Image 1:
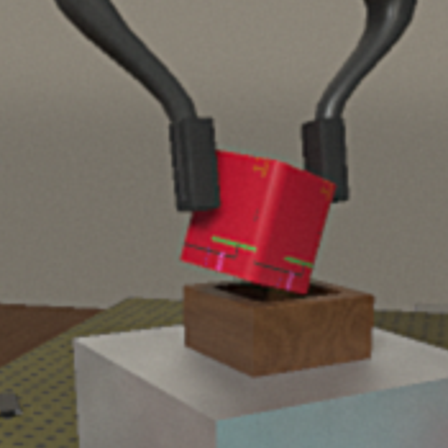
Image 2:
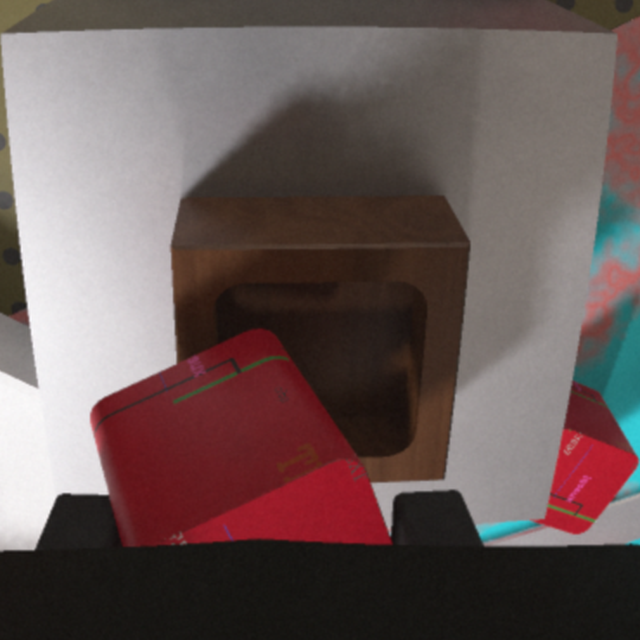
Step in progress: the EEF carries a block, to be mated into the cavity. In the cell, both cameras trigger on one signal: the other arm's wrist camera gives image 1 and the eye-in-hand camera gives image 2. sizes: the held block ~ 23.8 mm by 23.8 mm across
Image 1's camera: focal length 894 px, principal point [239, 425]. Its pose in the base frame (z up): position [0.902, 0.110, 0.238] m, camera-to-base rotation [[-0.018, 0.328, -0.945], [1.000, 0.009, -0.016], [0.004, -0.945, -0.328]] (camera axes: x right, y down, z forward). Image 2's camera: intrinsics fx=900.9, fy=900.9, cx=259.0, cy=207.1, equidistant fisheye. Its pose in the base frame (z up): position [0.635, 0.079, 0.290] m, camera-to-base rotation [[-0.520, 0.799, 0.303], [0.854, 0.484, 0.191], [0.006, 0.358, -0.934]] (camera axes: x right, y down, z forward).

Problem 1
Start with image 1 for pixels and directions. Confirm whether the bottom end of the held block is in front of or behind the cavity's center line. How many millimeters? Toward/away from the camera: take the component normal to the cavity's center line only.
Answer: In front, 11.8 mm
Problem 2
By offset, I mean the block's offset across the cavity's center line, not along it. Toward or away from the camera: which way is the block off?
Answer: Toward the camera
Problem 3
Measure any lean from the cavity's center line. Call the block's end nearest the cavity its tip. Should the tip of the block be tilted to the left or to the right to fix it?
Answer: The tip should be tilted to the right.
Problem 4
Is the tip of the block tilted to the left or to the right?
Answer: The tip is tilted to the left.
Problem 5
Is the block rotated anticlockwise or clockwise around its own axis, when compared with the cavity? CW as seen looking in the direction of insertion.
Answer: Anticlockwise
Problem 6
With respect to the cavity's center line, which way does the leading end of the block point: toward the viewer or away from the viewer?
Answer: Toward
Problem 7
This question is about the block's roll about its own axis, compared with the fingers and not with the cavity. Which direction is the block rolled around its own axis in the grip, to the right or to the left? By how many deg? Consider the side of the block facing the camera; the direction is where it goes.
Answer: Right, 18.9 degrees
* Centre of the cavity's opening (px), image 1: [276, 289]
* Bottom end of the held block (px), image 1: [243, 277]
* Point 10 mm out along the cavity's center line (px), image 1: [277, 248]
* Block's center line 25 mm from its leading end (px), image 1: [271, 171]
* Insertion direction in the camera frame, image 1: [0.00, 0.94, 0.33]
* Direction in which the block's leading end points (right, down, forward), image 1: [-0.26, 0.95, 0.18]
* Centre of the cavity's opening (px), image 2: [319, 375]
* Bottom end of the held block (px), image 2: [211, 438]
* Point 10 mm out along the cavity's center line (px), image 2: [325, 422]
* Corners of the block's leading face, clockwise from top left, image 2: [80, 406], [270, 319], [327, 463], [159, 541]
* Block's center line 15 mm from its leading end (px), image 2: [247, 515]
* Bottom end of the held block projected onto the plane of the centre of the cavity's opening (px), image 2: [213, 415]
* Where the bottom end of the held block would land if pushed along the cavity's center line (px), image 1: [243, 298]
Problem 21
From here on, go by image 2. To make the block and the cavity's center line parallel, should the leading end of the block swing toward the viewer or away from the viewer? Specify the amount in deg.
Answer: Away, 0.6 degrees
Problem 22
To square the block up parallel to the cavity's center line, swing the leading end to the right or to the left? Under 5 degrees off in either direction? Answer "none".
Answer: Right
